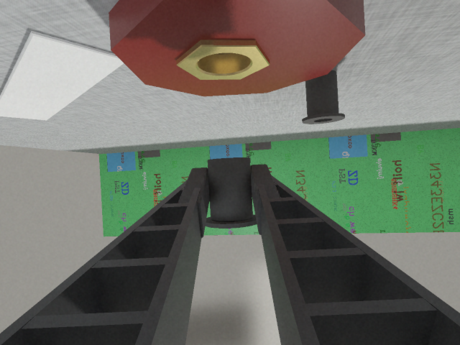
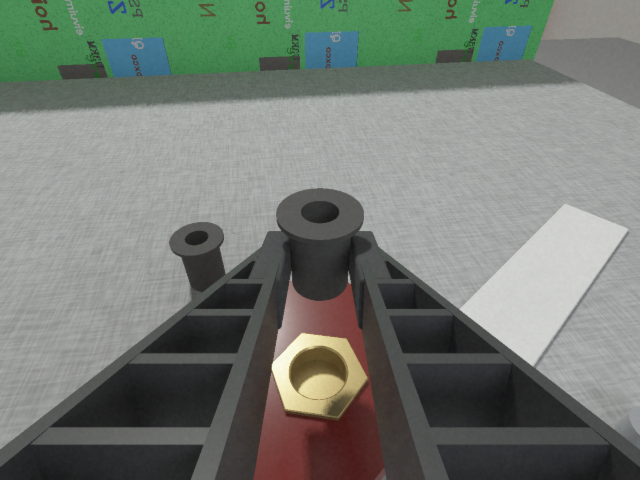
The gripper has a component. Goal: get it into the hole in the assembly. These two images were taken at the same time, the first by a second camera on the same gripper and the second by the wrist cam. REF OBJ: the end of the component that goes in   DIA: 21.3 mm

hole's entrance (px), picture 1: x=224, y=65
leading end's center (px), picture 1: x=228, y=158
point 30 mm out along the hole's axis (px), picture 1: x=227, y=132
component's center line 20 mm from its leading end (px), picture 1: x=230, y=198
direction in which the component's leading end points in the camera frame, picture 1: [-0.05, -1.00, 0.00]
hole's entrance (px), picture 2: x=318, y=371
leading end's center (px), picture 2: x=319, y=279
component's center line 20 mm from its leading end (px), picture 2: x=320, y=239
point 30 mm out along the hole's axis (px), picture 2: x=318, y=327
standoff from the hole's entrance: 41.4 mm
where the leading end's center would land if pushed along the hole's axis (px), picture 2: x=319, y=343
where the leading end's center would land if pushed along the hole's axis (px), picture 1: x=224, y=76
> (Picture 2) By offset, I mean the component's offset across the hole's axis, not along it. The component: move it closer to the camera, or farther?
Closer
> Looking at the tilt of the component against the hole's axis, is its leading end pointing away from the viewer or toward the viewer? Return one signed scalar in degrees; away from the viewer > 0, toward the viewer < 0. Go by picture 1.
0
